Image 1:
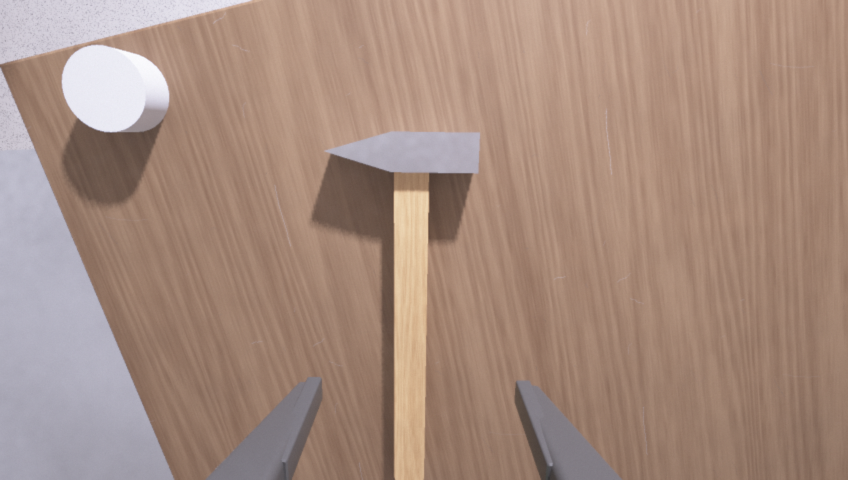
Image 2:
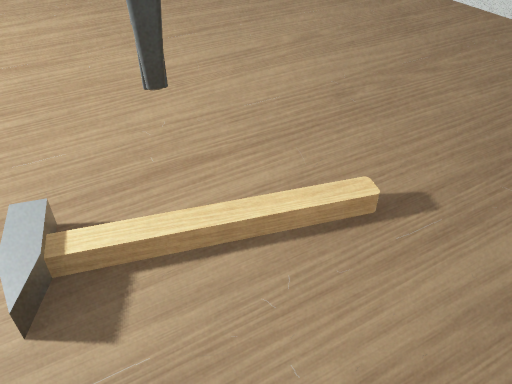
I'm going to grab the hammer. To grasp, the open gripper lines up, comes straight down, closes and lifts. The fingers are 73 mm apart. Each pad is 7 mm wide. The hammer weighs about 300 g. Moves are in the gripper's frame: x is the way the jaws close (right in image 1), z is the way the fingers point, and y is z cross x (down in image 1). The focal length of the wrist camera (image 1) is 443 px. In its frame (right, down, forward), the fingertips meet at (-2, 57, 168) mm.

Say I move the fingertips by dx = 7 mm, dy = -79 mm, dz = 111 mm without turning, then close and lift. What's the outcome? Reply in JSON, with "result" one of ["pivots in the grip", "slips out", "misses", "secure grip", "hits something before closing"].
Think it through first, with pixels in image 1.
Open fingertips: (371, 161) and (497, 163)
Their height above the table: 10 mm
Way in: a finger hits the hammer at (368, 164).
Answer: {"result": "hits something before closing"}

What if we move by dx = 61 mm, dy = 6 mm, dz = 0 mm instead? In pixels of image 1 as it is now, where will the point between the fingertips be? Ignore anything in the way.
(578, 407)

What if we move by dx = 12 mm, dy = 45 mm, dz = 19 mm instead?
(443, 456)

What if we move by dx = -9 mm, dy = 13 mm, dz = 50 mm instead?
(400, 356)

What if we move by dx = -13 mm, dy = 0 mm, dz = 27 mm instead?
(388, 354)

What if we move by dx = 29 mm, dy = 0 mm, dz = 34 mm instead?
(483, 349)
